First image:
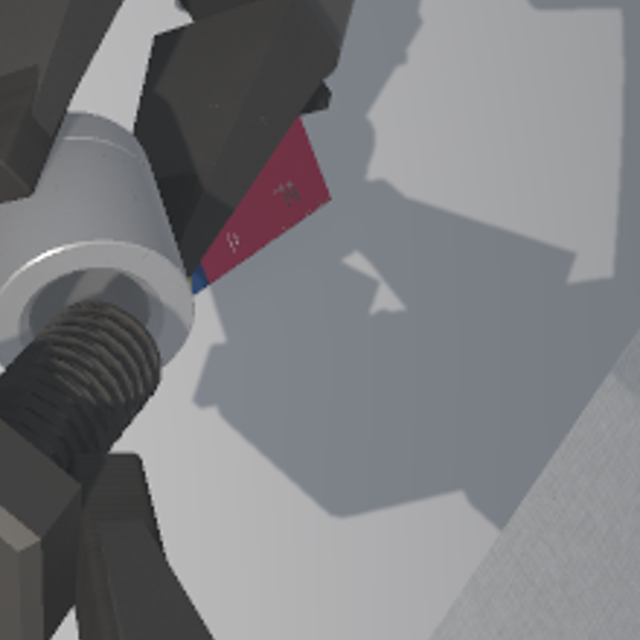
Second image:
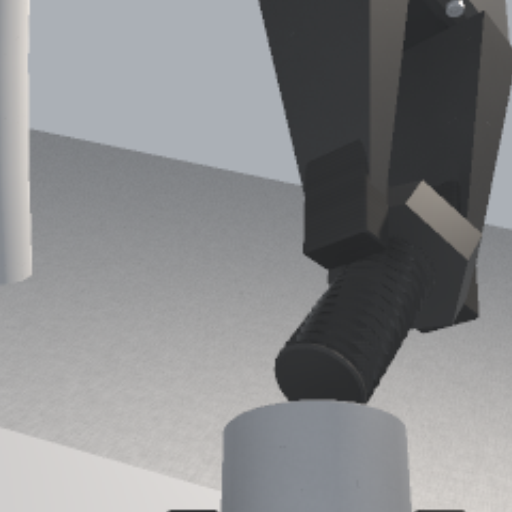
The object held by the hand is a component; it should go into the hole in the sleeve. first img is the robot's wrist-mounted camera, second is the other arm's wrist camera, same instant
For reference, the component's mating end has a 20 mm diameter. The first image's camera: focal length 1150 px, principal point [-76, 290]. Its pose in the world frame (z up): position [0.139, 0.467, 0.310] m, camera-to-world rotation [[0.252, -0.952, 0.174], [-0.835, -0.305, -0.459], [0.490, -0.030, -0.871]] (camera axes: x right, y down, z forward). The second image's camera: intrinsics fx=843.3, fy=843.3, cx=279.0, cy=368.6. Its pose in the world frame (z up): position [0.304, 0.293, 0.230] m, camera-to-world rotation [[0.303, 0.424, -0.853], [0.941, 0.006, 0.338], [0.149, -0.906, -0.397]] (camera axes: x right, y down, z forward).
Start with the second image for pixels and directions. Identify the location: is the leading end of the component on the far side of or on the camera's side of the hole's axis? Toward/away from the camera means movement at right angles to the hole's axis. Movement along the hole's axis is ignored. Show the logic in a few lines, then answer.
The second image: tip at [317, 386], hole at [314, 432]
The first image: tip at [106, 352], hole at [91, 324]
Let g be the gap along the axis, d the offset away from the second image's camera, and s the offset to the right in the second image
s ≈ 0.8 mm
In the second image it looks 8.9 mm out along the axis: 0.94 g - 0.33 d = 8.9
In the first image it looks 1.4 mm across the axis (right is positive): -0.92 d - 0.38 s = 1.4
Solving: g = 8.8 mm, d = -1.9 mm
Answer: camera's side
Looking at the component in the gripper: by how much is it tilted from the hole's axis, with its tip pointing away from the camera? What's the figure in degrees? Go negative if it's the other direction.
-25
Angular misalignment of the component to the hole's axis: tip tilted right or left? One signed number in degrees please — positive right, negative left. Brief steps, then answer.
Tip at [317, 386]
50 mm back along its center line: [406, 253]
If it were straight, that would be at [313, 172]
The difference has a component of 94.8 px right
At about 4.48 px/mm, that's 94.8 / 4.48 = 21.2 mm
Its rear end leans asin(21.2 / 50) = 25° that way, so its tip points left
Answer: -25
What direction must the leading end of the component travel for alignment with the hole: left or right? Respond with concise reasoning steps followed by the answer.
Tip at [317, 386], hole at [314, 432]
Gap along the axis ≈ 8.8 mm
Pushed straight in, it lands at [318, 429]
Its miss has a component of 4.3 px right
Scale that way ≈ 5.29 px/mm
Offset = 4.3 / 5.29 = 0.8 mm
Answer: left
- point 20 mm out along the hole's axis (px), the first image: [110, 410]
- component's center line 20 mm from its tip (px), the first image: [49, 418]
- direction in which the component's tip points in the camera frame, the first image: [0.53, -0.45, 0.72]
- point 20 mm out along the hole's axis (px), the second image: [312, 338]
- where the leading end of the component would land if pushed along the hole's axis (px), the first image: [98, 316]
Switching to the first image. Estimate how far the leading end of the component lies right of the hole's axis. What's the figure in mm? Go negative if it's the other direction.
1.4
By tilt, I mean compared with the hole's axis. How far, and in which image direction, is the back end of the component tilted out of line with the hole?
31° to the left
